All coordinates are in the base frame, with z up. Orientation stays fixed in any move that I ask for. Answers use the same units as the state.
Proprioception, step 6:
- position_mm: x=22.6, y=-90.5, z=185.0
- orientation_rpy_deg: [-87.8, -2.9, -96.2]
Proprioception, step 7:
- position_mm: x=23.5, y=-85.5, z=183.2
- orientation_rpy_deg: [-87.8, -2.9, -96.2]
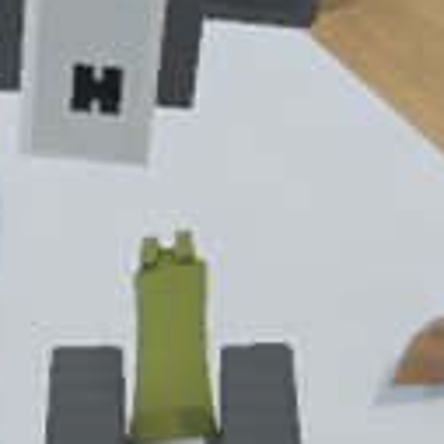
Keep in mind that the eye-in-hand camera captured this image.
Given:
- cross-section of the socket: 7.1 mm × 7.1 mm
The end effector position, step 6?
x=22.6, y=-90.5, z=185.0
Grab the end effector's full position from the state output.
x=23.5, y=-85.5, z=183.2
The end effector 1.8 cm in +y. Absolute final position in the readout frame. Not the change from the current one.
x=23.5, y=-67.5, z=183.2
